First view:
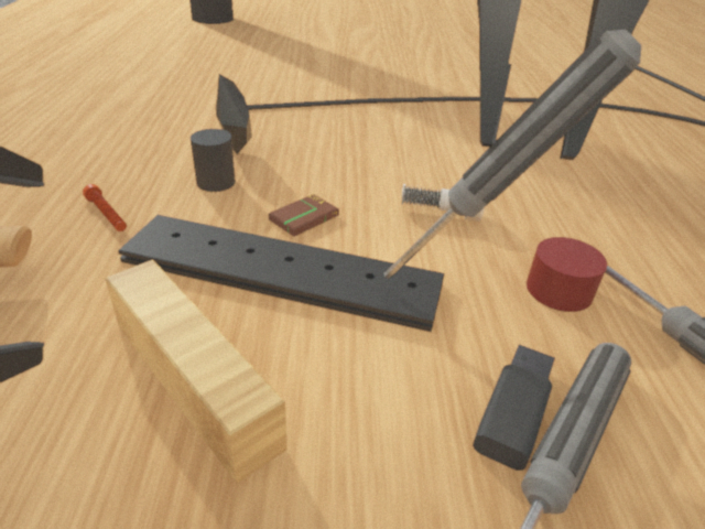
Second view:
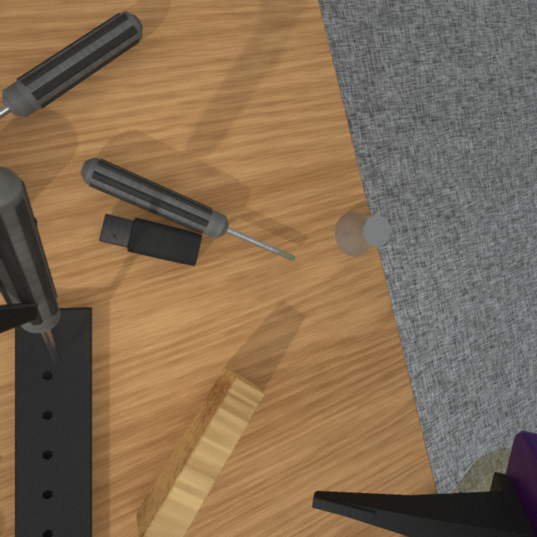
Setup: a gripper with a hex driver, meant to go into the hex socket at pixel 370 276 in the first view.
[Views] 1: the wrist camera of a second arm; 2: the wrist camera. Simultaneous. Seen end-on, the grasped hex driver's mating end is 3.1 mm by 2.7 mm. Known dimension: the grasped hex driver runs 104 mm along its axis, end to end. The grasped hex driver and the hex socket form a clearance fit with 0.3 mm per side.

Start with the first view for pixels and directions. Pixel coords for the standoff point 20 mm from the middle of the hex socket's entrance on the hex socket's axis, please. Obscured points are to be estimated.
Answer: (373, 231)
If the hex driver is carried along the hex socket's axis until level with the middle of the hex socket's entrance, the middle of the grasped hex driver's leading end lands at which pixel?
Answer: (385, 286)
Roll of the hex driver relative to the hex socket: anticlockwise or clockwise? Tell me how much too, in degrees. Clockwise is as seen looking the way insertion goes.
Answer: Can't tell exactly from this view: probably between 9.0° clockwise and 22.0° anticlockwise. I'd look again from closer, or from another side.
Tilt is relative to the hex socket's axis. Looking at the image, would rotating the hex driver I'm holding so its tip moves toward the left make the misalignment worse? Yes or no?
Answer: Yes
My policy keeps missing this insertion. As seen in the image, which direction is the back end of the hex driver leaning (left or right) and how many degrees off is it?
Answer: Right, 31.6 degrees
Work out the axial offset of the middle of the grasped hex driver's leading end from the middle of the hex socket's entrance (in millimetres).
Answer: 5 mm
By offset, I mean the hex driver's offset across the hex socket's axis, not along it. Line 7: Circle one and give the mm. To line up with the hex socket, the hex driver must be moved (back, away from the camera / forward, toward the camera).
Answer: Back, away from the camera, 5 mm
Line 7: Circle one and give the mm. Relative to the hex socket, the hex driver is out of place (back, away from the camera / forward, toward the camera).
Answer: Forward, toward the camera, 5 mm
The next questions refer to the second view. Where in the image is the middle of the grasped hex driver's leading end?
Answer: (57, 360)
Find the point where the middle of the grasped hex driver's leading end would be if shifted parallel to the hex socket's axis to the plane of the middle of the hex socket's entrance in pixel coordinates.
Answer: (58, 357)
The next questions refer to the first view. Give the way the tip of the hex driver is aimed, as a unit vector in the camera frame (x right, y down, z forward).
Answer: [-0.56, 0.59, 0.59]
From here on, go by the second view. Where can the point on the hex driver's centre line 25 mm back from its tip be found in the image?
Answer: (47, 335)
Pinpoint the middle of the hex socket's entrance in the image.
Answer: (47, 375)
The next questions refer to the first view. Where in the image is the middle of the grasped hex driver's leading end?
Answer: (386, 276)
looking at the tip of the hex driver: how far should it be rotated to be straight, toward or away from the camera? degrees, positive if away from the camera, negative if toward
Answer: -4.2°
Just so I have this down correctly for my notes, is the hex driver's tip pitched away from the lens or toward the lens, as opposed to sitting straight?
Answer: Away
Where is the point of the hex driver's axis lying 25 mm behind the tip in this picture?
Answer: (431, 233)
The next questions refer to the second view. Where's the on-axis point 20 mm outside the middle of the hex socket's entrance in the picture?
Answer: (39, 389)
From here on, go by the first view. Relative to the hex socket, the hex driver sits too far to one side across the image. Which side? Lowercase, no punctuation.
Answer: right
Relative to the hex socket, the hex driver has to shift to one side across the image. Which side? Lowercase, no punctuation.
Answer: left
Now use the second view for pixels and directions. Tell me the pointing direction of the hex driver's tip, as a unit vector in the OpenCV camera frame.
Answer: [-0.28, 0.53, 0.80]
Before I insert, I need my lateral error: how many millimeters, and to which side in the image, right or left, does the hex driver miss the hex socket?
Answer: 4 mm, right
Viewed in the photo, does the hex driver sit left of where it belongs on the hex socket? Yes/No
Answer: No
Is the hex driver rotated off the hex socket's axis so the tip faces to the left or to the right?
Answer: Right
